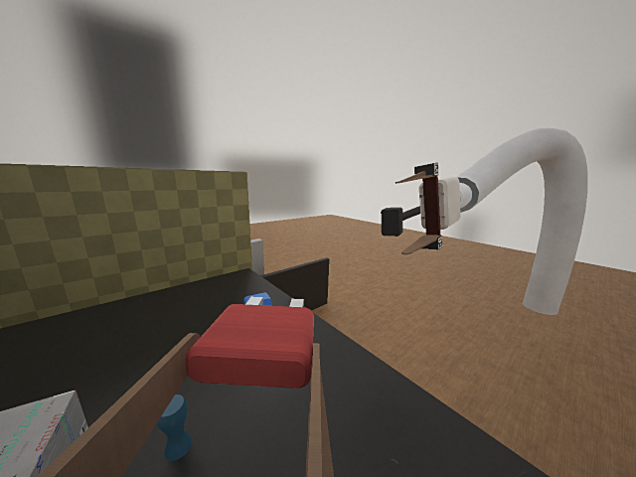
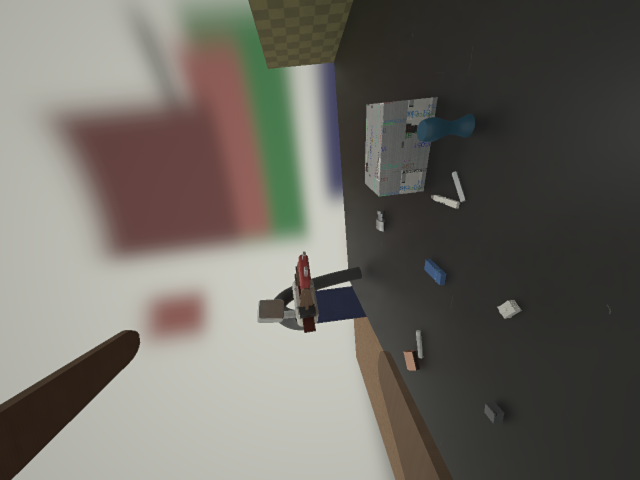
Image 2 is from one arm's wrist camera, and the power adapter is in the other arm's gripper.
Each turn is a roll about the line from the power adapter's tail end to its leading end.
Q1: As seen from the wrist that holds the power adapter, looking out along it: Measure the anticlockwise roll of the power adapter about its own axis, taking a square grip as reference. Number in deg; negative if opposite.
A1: +2

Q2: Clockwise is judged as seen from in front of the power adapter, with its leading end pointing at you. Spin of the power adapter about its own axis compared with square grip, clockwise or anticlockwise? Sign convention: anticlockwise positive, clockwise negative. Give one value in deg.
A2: -2
